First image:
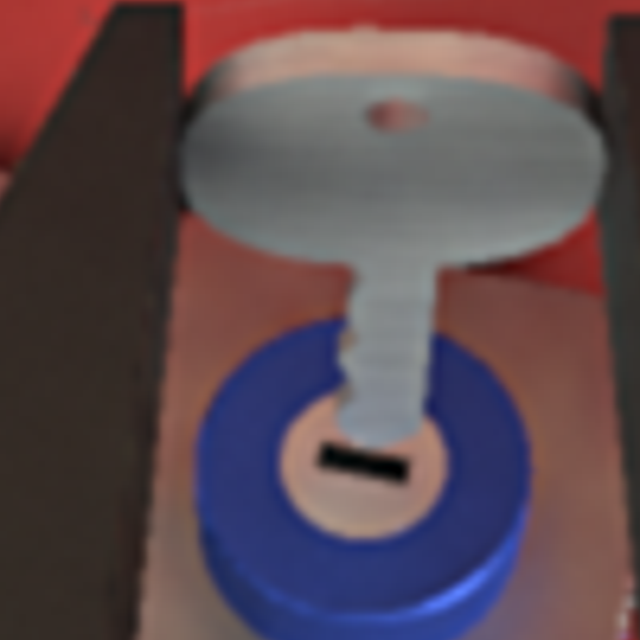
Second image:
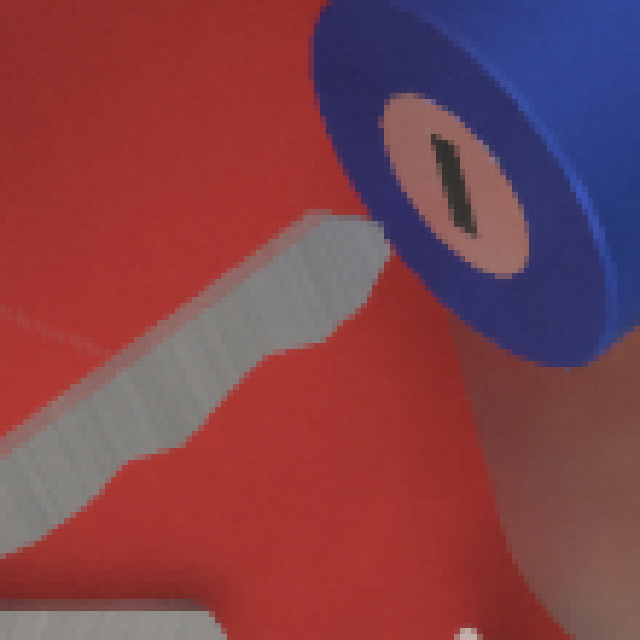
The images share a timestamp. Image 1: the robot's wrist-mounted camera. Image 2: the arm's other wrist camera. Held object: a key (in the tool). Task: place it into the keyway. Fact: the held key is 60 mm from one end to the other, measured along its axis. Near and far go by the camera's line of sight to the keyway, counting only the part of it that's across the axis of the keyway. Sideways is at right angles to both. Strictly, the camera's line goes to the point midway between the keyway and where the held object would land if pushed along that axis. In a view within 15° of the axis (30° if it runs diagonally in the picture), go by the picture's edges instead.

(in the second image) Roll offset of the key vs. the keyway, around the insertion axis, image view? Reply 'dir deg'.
ccw 11
